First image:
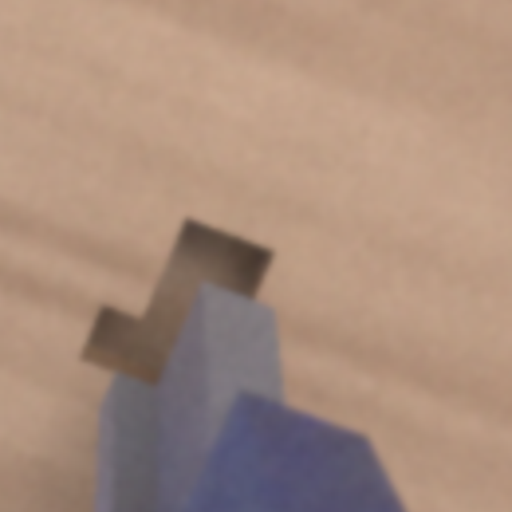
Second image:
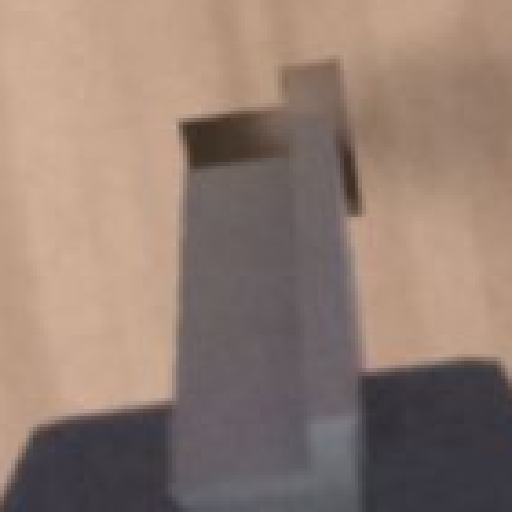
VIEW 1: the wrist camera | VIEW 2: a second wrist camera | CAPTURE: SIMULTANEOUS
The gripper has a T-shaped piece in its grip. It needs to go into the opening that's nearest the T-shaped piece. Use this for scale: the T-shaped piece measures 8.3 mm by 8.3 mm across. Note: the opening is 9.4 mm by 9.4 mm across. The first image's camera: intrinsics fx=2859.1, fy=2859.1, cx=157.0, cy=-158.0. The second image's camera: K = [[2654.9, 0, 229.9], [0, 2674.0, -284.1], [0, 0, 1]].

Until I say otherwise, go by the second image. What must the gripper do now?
It's lined up and straight, so slide it straight in.
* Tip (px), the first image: (207, 362)
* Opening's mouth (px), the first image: (196, 313)
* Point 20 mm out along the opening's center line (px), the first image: (203, 488)
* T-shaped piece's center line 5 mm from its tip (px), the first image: (209, 405)
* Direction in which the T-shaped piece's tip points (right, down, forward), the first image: [0.00, -0.24, 0.97]
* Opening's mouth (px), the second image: (268, 150)
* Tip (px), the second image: (265, 189)
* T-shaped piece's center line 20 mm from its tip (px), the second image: (270, 366)
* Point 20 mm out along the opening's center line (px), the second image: (273, 312)
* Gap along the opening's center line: 6.3 mm
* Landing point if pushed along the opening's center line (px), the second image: (264, 143)
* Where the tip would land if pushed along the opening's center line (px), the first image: (204, 312)
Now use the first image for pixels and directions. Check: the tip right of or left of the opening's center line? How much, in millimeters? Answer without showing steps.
0.4 mm right
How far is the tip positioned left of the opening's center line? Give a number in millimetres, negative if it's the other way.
-0.4
